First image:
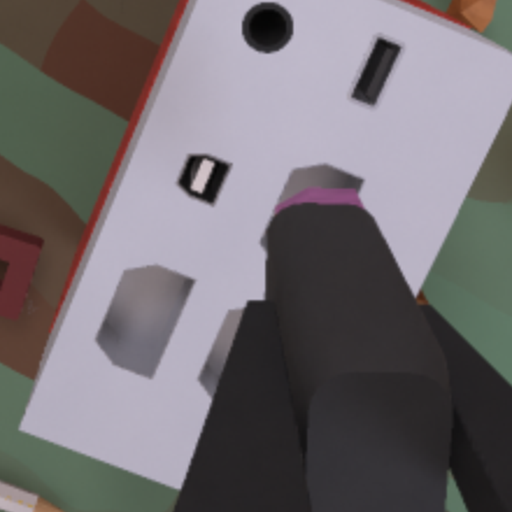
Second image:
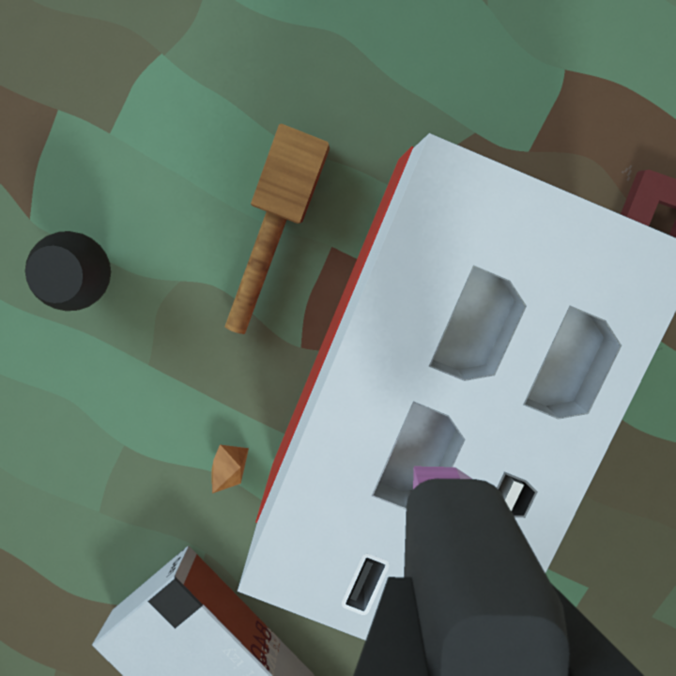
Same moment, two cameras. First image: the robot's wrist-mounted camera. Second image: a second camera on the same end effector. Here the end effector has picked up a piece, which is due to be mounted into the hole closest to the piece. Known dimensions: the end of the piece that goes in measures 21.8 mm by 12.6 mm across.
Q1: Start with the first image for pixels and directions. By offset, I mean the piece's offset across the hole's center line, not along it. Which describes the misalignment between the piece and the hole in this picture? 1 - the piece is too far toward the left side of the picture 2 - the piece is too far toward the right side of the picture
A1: 1
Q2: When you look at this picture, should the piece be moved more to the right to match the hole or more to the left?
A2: right
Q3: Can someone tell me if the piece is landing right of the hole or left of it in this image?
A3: It's landing left of it.
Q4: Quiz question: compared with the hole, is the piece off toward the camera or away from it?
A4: Toward it
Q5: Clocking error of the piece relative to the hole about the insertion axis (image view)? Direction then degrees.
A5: CCW 21 deg
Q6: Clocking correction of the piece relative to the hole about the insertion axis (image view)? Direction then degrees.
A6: CW 21 deg
